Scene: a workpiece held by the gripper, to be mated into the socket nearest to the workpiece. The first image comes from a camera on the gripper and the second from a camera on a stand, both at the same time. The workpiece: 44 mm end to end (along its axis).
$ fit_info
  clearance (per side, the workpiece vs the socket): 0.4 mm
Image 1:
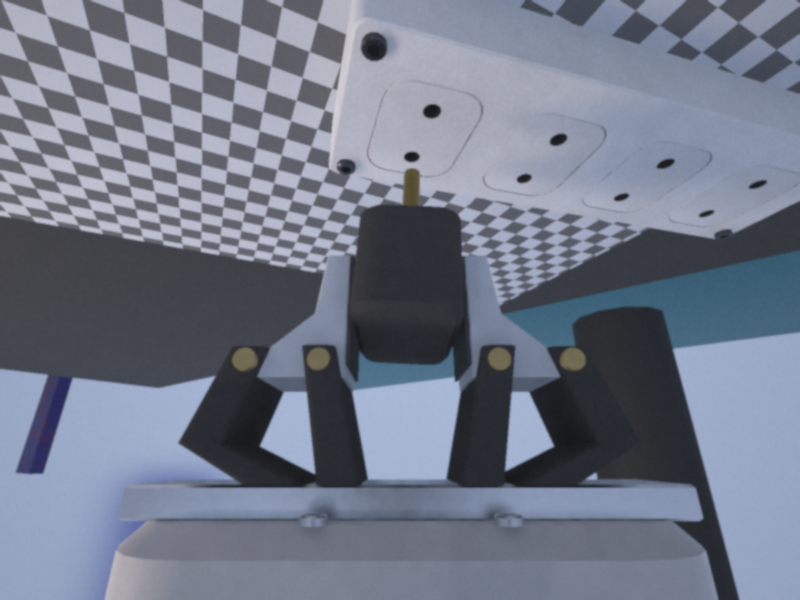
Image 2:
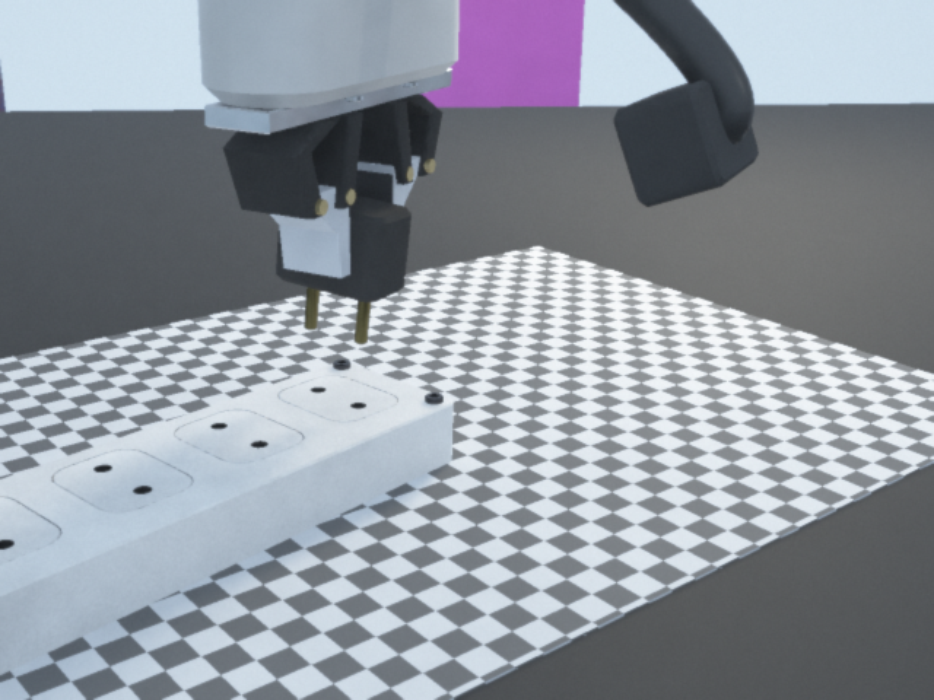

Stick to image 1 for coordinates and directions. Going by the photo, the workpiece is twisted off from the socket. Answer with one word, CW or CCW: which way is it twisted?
CCW
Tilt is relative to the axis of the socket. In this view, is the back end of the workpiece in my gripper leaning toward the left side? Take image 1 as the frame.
Yes
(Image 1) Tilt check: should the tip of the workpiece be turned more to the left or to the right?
left
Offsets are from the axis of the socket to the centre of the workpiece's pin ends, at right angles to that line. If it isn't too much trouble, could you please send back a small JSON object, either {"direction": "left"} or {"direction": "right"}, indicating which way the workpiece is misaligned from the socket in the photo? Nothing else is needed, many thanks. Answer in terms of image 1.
{"direction": "left"}
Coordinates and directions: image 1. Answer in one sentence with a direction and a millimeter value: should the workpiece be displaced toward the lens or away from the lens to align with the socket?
It should be displaced 3 mm toward the lens.
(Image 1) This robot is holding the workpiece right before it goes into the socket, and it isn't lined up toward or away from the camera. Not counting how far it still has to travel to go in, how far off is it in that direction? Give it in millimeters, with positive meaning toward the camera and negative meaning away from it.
-3 mm
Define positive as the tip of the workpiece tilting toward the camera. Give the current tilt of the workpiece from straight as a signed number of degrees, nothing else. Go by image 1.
-5
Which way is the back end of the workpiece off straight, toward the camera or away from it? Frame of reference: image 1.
Toward the camera, by 5°.
